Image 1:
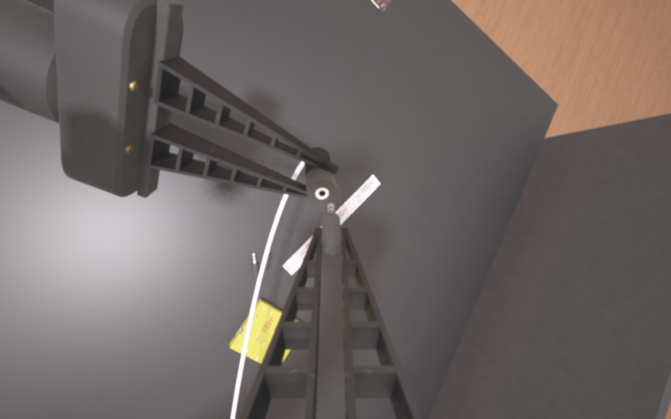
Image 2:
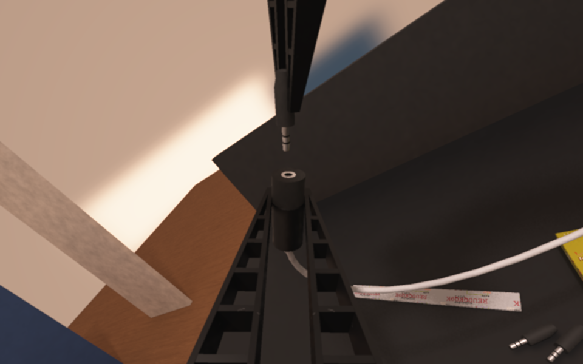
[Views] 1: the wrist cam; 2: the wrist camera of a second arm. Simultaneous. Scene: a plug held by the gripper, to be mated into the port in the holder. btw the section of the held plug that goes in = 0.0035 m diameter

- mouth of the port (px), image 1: (322, 193)
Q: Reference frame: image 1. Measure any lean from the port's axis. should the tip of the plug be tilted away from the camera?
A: no
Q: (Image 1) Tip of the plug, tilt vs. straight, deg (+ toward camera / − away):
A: -5.5°
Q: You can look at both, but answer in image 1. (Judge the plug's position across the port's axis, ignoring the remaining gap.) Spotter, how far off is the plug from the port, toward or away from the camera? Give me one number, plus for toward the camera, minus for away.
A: -1.0 mm
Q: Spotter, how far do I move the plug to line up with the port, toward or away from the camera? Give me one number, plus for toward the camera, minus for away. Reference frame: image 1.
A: +1.0 mm
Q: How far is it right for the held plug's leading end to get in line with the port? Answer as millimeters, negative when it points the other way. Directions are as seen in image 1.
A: -3.8
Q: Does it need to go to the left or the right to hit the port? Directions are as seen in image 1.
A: left
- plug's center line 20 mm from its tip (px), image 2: (285, 111)
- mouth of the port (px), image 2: (288, 174)
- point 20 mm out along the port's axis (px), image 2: (288, 136)
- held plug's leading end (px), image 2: (286, 150)
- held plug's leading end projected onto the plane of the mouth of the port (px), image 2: (286, 171)
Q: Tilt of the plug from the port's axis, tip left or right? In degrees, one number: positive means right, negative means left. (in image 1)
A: 4.8
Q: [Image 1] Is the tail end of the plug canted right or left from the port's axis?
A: left
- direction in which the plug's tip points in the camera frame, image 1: [-0.02, -0.52, 0.86]
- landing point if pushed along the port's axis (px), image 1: (329, 193)
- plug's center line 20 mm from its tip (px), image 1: (331, 226)
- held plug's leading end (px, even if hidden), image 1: (331, 205)
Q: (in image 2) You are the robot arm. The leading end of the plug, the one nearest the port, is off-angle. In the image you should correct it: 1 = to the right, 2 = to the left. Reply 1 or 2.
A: 2
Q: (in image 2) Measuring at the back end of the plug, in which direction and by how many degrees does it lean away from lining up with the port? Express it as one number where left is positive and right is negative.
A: +2.3°
